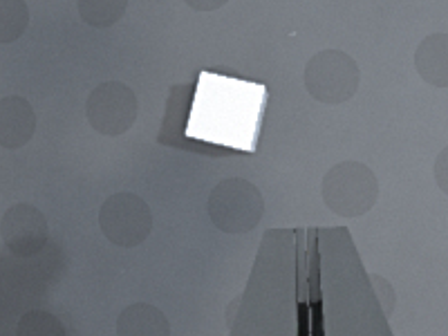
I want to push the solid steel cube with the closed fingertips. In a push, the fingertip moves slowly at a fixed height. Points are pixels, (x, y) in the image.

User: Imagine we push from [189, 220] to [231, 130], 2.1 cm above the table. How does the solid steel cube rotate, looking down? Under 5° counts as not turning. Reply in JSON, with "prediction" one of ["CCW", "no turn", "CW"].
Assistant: {"prediction": "CCW"}
